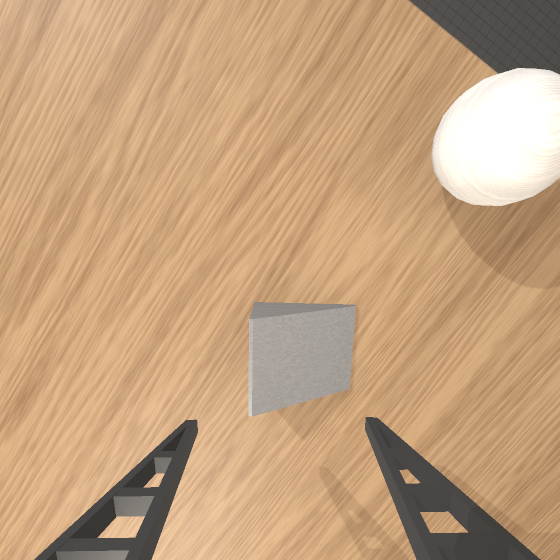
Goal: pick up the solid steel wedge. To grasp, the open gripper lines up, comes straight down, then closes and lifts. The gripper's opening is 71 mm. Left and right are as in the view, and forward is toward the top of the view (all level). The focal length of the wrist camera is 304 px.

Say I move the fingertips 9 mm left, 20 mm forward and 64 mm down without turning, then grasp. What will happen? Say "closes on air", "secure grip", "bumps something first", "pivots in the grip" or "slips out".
bumps something first

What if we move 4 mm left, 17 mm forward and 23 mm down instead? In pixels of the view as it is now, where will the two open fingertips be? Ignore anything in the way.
[200, 364] and [346, 362]

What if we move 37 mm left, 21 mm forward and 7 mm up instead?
[94, 390] and [278, 387]

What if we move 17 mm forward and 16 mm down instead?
[204, 370] and [357, 368]

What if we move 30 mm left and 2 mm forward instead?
[125, 422] and [293, 420]

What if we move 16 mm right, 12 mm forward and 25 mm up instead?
[223, 442] and [434, 439]

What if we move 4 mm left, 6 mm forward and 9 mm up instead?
[181, 427] and [362, 424]

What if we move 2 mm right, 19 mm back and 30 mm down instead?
[217, 419] and [350, 417]

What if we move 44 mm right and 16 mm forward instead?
[301, 392] and [473, 389]
